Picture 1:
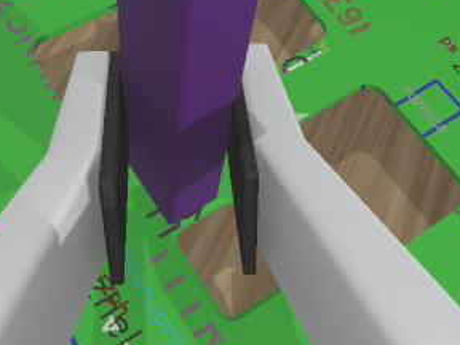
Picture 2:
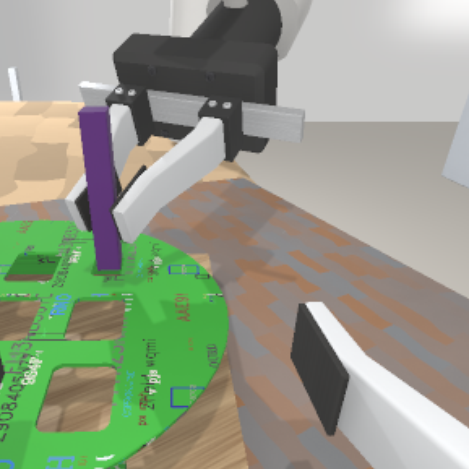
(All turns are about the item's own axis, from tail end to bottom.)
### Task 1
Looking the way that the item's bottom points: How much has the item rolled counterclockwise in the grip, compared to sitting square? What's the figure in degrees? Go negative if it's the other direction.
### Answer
30
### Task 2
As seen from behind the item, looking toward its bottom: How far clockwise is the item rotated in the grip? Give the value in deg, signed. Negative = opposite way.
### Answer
-30
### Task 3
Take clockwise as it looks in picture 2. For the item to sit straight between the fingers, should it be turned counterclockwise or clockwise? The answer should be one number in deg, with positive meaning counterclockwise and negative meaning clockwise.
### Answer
-30
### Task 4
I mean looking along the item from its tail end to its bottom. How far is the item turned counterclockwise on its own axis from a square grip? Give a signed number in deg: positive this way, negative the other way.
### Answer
30
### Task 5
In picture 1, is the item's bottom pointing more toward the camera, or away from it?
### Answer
Away
